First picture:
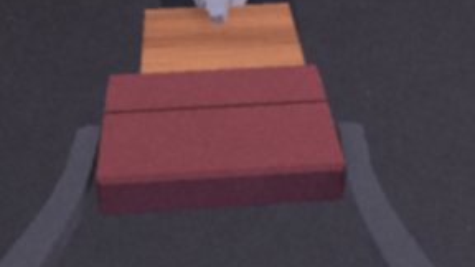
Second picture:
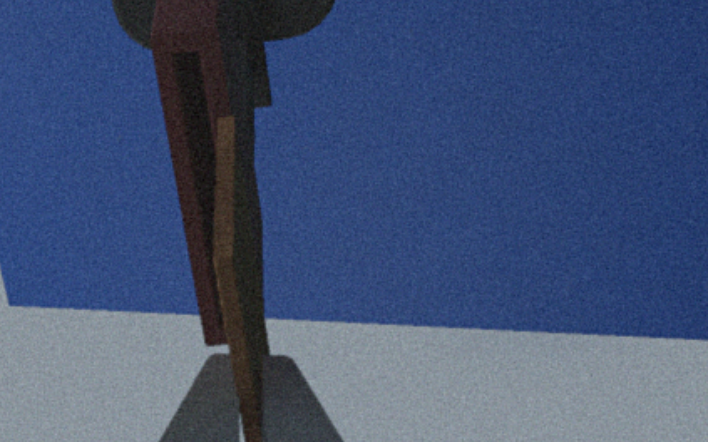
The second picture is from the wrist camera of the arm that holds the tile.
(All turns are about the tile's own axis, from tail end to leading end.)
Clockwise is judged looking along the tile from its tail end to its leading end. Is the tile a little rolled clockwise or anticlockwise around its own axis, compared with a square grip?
anticlockwise

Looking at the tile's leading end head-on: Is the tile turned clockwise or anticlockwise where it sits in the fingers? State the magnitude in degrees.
clockwise, 10°

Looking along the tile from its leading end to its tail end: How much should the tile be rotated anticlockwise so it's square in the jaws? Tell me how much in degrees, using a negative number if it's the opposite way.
10

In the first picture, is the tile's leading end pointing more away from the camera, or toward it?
toward

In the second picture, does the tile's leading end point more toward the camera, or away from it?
away
